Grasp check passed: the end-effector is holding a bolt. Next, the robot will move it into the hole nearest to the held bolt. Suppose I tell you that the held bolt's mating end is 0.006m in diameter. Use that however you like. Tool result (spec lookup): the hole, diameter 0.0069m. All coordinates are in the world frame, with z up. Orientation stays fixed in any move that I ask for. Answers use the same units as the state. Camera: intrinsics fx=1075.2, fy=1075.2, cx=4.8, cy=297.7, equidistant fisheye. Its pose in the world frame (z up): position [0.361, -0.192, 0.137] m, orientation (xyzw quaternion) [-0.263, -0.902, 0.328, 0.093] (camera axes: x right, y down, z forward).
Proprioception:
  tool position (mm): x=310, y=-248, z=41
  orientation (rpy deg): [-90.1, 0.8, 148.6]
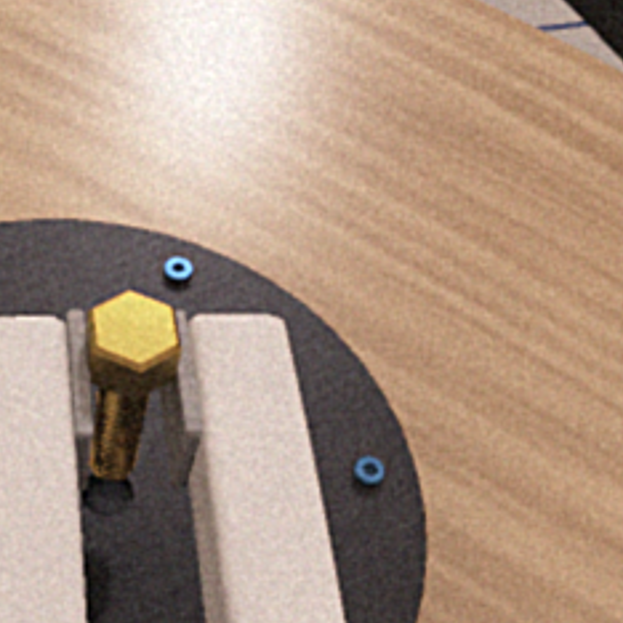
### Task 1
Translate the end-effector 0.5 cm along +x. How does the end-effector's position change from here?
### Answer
x=5, y=0, z=0
